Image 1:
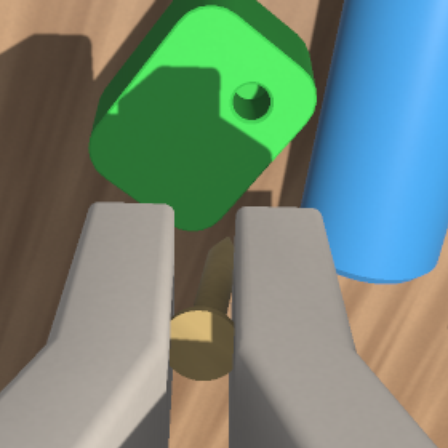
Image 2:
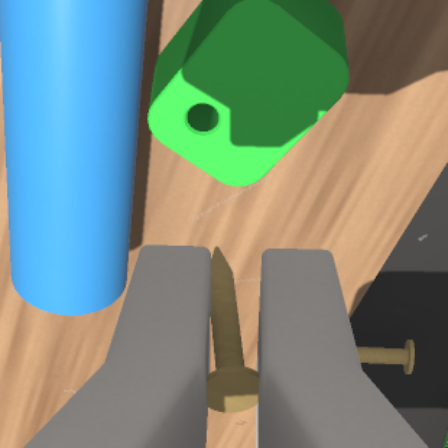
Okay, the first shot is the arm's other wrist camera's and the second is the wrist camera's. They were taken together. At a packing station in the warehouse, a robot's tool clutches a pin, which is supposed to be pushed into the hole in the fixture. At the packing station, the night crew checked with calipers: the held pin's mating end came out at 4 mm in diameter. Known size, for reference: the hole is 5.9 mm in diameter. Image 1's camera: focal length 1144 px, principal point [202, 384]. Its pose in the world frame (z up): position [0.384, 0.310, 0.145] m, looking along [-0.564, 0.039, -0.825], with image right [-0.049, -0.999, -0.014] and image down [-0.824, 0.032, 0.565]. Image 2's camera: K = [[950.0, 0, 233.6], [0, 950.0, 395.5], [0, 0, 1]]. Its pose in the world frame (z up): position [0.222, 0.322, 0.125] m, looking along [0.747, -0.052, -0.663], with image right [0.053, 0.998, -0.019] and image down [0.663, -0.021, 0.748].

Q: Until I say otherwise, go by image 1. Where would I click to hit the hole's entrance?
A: [251, 103]
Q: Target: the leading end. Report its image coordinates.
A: [227, 238]
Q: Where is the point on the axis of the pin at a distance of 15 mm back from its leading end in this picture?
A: [214, 290]
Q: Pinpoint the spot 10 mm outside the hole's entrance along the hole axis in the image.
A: [253, 127]
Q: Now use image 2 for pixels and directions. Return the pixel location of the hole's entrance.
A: [202, 119]
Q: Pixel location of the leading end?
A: [216, 247]
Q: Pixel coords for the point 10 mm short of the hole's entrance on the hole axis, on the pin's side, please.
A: [200, 150]
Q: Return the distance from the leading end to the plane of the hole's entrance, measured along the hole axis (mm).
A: 40.3
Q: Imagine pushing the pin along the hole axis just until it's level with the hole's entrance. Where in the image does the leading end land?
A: [223, 104]
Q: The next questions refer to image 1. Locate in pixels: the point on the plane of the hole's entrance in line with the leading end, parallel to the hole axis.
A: [226, 122]
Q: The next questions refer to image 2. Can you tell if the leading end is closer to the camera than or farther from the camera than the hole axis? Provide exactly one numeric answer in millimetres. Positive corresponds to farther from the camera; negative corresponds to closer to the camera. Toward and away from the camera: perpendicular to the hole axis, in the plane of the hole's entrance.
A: -3.4
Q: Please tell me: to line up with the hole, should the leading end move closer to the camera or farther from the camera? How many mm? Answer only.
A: 3.4 mm farther
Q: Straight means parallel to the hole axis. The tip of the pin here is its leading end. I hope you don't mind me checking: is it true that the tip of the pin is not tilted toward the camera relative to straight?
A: No
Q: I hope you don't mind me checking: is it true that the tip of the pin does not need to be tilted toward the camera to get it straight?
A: Yes
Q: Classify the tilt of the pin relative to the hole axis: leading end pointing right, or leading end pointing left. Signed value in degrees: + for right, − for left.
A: -6
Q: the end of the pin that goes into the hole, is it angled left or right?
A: left
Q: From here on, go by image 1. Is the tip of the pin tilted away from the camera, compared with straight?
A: Yes
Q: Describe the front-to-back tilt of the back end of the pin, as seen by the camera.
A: Leaning toward the camera
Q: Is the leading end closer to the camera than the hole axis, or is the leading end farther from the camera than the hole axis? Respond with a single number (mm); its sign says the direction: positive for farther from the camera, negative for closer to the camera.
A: +2.9
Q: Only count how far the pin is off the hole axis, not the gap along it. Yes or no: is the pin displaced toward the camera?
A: No
